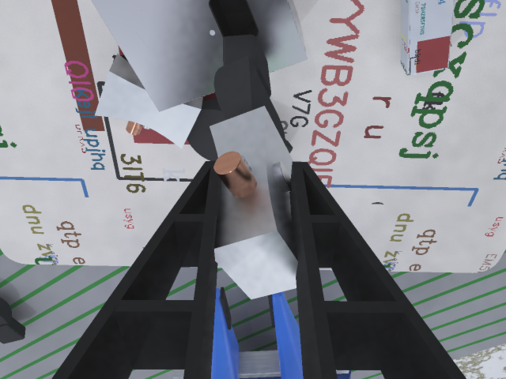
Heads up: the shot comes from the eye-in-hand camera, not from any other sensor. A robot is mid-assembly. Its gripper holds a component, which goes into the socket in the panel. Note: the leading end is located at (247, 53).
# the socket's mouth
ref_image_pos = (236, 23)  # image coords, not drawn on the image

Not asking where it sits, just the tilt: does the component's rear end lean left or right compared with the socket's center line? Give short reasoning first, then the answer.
Leading end at (247, 53)
50 mm back along its center line: (254, 144)
If it were straight, that would be at (246, 129)
The difference has a component of 8.3 px right
At about 3.36 px/mm, that's 8.3 / 3.36 = 2.5 mm
Its rear end leans asin(2.5 / 50) = 3° that way, so its leading end points left
Answer: Right
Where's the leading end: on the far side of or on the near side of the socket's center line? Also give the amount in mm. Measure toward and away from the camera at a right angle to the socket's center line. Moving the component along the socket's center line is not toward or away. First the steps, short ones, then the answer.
Leading end at (247, 53), socket at (236, 23)
Gap along the axis ≈ 2.6 mm
Pushed straight in, it lands at (247, 50)
Its miss has a component of 27.1 px to the far side
Scale that way ≈ 2.61 px/mm
Offset = 27.1 / 2.61 = 10.4 mm
Answer: Far side, 10.4 mm
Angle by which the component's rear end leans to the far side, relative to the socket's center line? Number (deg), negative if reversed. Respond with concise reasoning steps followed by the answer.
If it were straight, the component would be seen about 25° from end-on
It's seen about 32° from end-on
Its rear end leans 32 - 25 = 7° to the far side, so its leading end points to the near side
Answer: 7
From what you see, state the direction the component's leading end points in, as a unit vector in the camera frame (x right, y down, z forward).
[-0.05, -0.74, 0.67]
